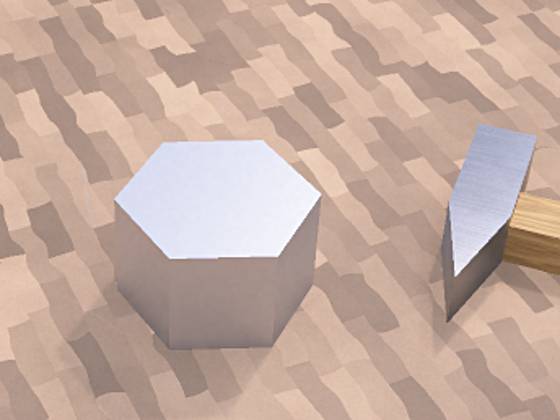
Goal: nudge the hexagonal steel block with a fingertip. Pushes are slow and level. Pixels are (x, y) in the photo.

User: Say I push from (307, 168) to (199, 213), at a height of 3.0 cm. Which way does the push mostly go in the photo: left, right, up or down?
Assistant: left

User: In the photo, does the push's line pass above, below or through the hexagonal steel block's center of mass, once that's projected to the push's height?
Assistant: Above it

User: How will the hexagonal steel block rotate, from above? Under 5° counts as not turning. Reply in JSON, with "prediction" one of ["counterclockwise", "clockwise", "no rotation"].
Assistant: {"prediction": "counterclockwise"}
